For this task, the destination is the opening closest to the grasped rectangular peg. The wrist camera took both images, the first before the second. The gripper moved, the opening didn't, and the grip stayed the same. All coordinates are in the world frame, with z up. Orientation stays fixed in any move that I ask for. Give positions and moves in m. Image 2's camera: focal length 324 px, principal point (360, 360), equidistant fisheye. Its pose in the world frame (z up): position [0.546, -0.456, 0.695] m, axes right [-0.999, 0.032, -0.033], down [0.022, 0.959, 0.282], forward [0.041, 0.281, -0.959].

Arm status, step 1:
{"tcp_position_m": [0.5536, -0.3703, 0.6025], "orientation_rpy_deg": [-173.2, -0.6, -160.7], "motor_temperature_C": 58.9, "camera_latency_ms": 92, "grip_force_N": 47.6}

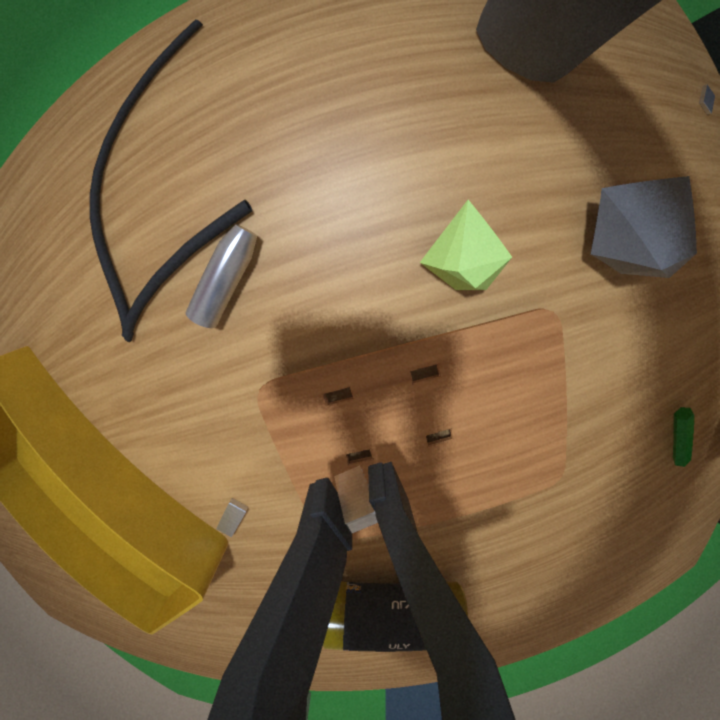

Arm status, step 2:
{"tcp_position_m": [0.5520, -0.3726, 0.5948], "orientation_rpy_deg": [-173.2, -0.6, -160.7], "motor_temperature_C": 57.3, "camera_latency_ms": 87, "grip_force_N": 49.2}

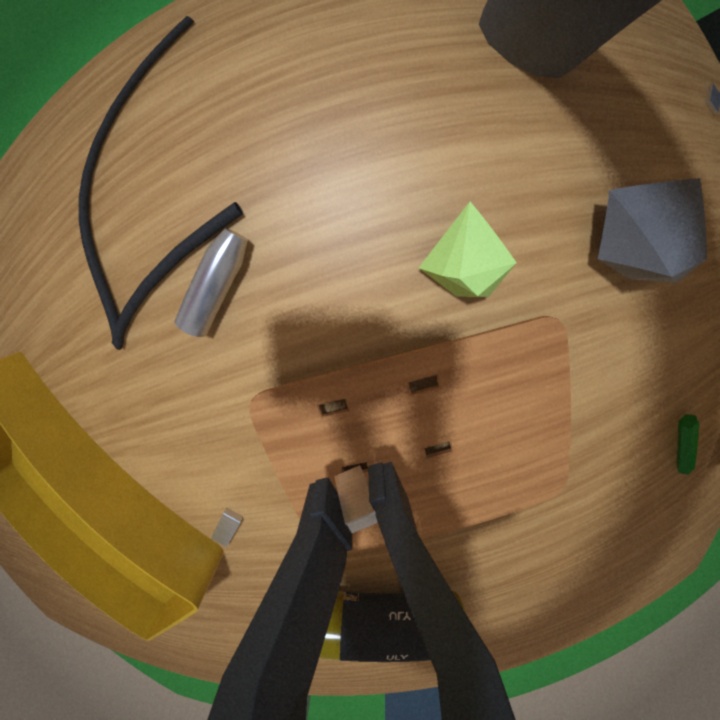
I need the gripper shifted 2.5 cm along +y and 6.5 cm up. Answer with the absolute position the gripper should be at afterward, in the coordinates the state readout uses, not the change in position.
[0.5520, -0.3476, 0.6598]

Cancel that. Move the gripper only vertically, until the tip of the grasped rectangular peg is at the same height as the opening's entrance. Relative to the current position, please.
[0.0000, 0.0000, -0.0132]
